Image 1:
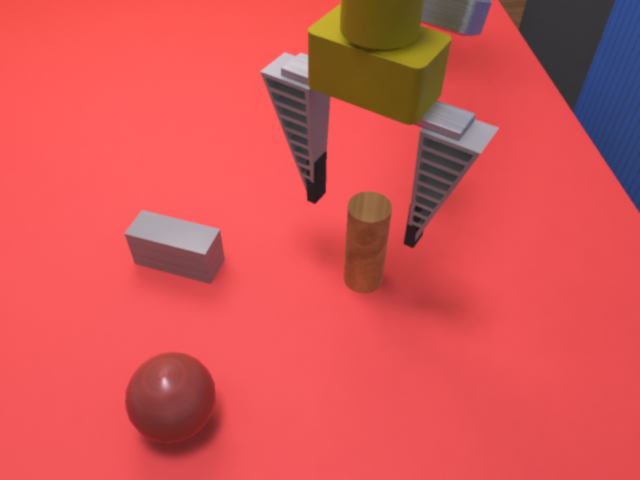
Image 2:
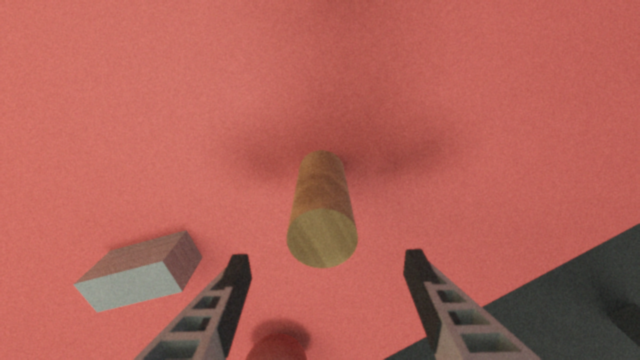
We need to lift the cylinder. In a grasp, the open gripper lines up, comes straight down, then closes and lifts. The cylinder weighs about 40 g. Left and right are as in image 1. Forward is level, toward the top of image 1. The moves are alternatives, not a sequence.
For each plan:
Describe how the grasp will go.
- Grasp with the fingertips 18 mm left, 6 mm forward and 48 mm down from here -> It slips out as the fingers close.
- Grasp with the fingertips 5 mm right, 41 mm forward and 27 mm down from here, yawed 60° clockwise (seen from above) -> A finger hits the cylinder on the way in.
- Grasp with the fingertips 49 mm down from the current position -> It's held firmly, and lifts cleanly.
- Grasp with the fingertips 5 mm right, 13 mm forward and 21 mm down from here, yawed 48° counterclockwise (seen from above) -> It's held firmly, and lifts cleanly.
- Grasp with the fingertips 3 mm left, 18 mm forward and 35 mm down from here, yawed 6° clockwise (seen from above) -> It's held firmly, and lifts cleanly.
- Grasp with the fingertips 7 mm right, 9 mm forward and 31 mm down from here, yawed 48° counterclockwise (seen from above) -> It's held firmly, and lifts cleanly.
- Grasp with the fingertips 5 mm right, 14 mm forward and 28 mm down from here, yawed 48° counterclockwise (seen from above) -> It's held firmly, and lifts cleanly.
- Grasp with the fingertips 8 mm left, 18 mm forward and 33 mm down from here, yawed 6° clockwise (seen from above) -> It's held firmly, and lifts cleanly.
